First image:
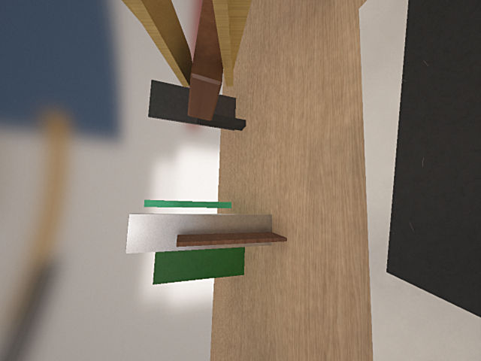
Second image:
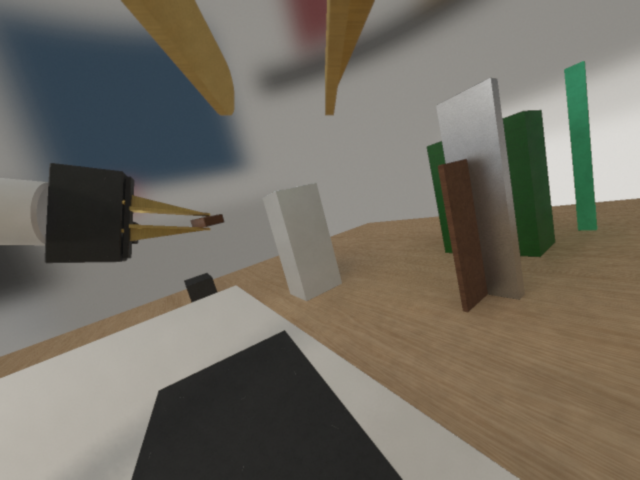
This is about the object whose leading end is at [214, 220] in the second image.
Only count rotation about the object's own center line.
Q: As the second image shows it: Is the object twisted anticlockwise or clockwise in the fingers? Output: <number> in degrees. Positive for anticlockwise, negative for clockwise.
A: +19
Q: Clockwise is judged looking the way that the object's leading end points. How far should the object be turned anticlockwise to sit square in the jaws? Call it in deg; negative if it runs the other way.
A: +19
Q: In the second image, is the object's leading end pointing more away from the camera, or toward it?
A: Toward
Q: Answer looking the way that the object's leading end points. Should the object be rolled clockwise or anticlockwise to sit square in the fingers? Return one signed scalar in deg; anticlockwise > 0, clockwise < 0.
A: +19
